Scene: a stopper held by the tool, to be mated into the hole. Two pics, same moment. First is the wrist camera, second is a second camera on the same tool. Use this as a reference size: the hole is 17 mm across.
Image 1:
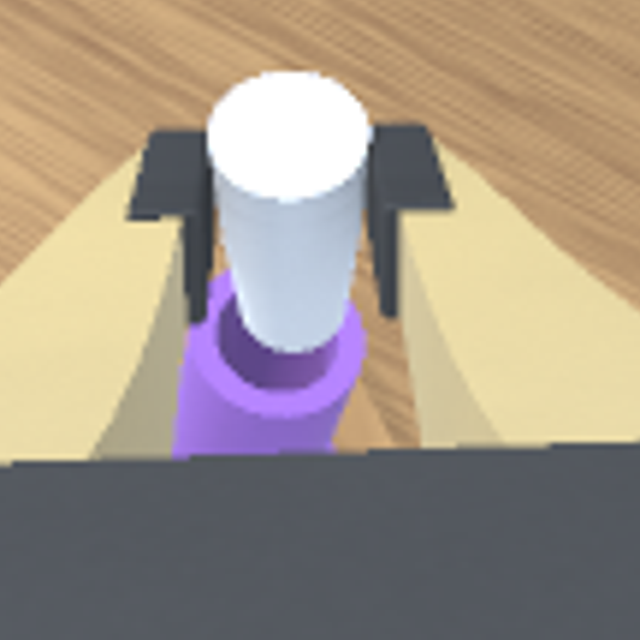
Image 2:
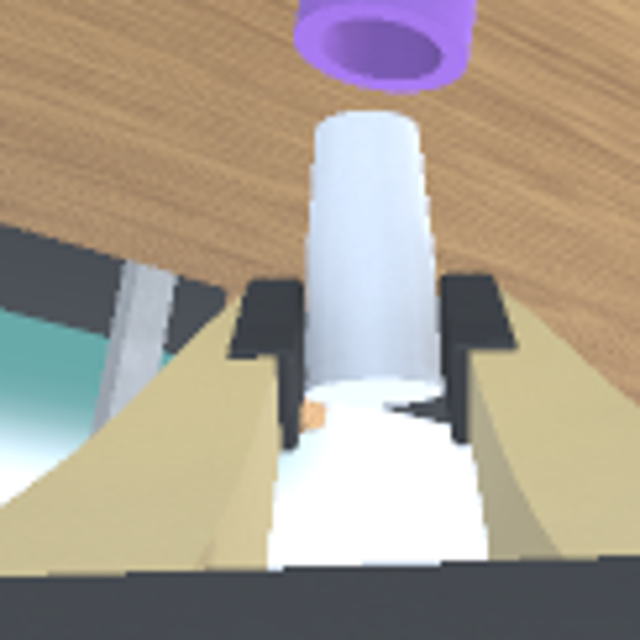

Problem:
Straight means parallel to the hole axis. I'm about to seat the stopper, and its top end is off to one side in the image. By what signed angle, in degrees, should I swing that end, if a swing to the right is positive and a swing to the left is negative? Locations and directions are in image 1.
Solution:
9.4°
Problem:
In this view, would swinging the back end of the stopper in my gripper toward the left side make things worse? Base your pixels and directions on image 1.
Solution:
Yes
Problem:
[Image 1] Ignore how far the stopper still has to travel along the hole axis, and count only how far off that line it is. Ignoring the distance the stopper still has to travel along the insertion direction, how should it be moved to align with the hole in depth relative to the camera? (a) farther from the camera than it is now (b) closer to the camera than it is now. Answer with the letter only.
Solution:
a
